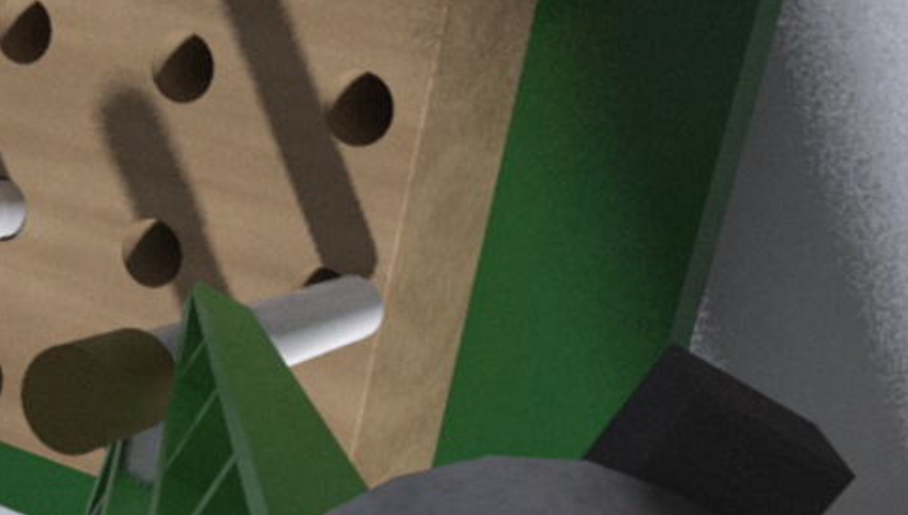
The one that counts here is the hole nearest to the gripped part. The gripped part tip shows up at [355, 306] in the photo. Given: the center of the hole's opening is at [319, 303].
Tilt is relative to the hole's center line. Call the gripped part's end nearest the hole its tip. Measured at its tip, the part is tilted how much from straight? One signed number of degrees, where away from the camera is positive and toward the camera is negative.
+2.1°
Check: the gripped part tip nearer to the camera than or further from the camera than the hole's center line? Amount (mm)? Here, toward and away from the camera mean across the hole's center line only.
Nearer, 8.3 mm
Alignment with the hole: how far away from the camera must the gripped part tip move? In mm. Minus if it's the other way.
8.3
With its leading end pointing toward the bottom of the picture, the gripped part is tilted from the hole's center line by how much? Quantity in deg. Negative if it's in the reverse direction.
1.5
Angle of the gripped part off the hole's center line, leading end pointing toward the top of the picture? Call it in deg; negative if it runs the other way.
-1.5
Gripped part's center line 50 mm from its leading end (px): [224, 349]
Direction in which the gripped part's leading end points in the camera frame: [0.43, -0.13, 0.89]
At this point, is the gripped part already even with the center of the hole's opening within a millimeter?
No
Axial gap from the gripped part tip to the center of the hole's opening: 5.5 mm
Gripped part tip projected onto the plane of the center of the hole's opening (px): [367, 301]
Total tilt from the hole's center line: 2.6°
